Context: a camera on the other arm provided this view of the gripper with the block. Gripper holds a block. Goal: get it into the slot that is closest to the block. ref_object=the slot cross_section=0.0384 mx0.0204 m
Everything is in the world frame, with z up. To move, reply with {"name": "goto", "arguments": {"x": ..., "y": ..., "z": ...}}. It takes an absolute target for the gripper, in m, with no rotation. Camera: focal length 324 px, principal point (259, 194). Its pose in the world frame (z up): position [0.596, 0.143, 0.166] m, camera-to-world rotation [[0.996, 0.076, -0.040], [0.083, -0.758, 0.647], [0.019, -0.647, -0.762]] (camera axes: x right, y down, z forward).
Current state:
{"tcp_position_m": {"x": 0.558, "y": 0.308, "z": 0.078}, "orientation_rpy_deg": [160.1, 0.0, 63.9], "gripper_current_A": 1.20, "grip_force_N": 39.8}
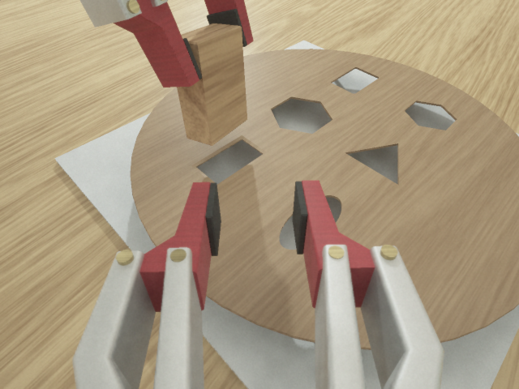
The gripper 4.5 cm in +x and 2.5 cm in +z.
{"name": "goto", "arguments": {"x": 0.603, "y": 0.308, "z": 0.103}}
